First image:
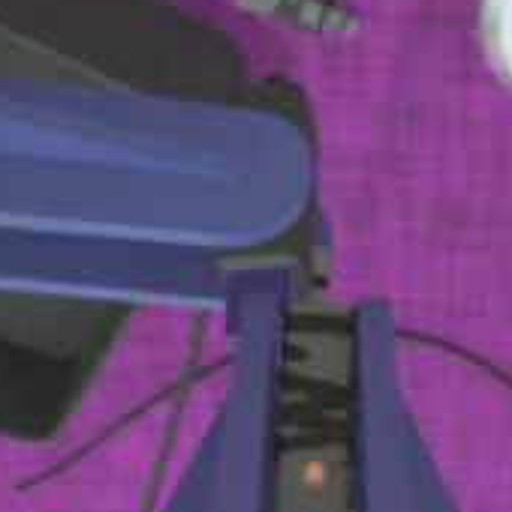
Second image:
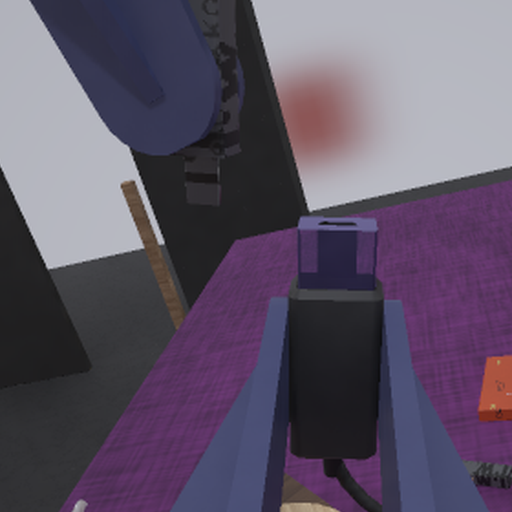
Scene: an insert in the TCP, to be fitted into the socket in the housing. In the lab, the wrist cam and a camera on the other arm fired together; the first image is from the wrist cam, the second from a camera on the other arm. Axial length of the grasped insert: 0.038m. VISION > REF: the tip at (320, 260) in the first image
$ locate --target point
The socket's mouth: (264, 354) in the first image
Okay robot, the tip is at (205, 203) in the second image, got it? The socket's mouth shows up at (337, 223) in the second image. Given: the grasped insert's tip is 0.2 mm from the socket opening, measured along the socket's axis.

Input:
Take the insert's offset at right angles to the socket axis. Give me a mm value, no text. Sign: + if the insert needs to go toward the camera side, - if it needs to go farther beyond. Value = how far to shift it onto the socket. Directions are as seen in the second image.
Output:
13.8
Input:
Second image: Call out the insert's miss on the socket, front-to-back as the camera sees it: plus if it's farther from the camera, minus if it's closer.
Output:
+13.8 mm
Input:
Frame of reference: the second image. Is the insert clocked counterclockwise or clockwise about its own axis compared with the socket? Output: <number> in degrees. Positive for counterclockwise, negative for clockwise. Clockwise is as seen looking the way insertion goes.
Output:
-13
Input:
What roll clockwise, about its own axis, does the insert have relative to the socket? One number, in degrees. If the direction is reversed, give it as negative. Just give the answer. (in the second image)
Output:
+13
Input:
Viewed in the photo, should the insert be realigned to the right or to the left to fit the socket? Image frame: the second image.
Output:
Right
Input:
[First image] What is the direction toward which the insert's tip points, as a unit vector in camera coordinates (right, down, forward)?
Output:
[0.02, -0.89, 0.45]
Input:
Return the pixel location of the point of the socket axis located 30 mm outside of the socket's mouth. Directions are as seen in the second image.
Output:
(342, 16)
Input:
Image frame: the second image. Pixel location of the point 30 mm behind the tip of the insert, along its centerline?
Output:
(194, 13)
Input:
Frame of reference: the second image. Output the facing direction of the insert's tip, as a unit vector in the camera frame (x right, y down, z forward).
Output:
[-0.03, 0.91, 0.41]
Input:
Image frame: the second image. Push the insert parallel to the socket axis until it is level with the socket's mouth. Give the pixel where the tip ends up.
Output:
(205, 204)
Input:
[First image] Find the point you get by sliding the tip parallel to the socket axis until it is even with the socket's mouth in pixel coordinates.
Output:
(320, 258)
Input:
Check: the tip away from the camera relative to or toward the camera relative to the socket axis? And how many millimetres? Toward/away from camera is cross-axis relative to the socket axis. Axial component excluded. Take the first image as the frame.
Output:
toward, 25.0 mm
